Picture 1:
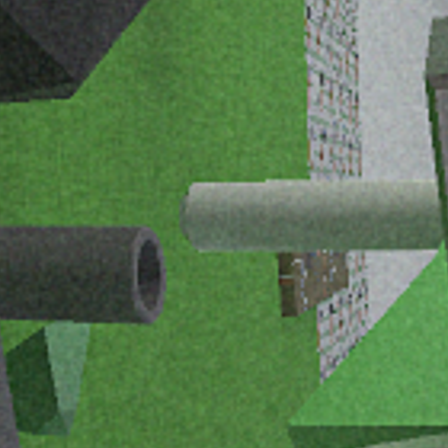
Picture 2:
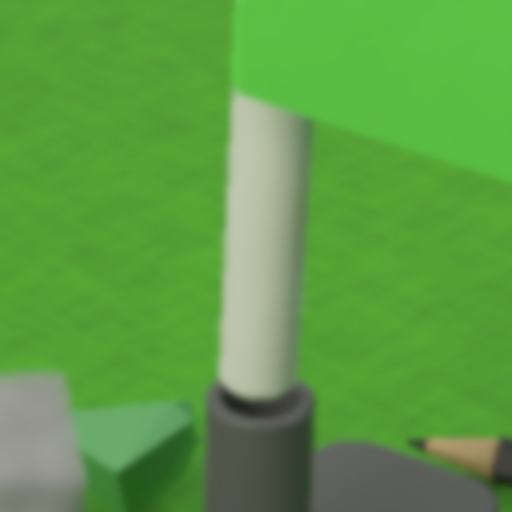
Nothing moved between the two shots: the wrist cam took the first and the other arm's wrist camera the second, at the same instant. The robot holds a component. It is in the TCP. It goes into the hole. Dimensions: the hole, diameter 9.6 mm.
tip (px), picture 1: (186, 215)
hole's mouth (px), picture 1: (150, 275)
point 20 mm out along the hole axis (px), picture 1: (292, 275)
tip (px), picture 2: (257, 387)
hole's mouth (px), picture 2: (260, 395)
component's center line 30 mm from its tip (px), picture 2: (271, 150)
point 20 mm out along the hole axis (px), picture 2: (264, 250)
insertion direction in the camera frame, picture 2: [0.06, 0.86, 0.52]
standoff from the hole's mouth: 7.9 mm
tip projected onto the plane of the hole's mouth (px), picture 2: (256, 444)
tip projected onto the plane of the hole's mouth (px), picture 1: (130, 216)

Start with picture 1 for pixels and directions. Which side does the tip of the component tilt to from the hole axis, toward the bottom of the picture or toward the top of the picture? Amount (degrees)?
up, 1 degree

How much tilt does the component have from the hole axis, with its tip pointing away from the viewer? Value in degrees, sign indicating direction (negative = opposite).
1

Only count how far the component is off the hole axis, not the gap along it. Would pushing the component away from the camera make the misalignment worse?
No

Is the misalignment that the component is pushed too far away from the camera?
No
